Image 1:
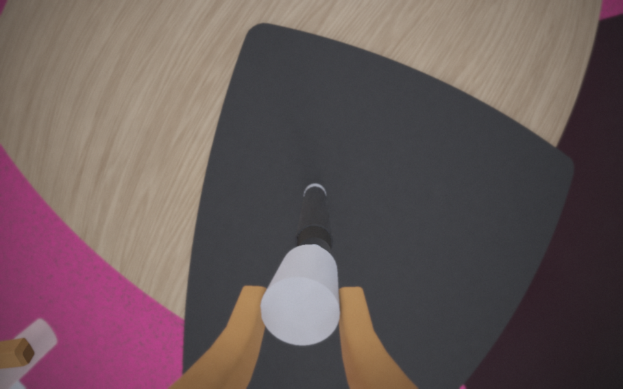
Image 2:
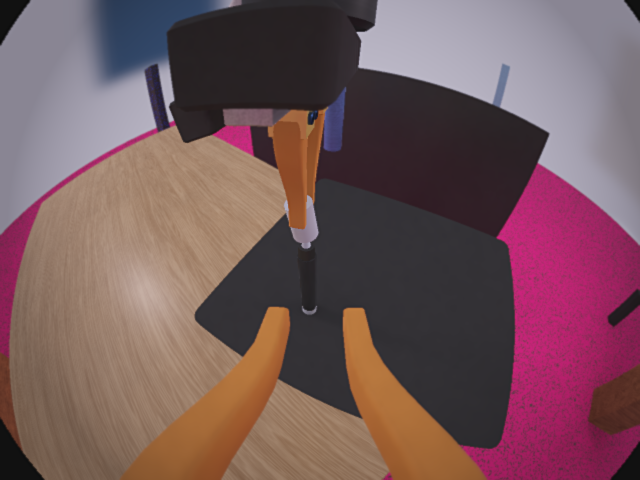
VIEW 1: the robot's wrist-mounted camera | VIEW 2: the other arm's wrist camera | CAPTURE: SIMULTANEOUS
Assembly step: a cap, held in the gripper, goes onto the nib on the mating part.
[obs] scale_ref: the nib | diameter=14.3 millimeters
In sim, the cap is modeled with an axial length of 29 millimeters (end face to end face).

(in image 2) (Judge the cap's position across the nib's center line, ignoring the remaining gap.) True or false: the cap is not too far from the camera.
True
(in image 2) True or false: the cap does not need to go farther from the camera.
False
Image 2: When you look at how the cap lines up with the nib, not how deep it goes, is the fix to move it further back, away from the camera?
Yes
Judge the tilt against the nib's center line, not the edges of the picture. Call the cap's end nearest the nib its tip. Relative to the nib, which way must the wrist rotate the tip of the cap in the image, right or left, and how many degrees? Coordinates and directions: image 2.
Left, 8 degrees
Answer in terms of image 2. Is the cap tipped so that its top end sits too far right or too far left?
left
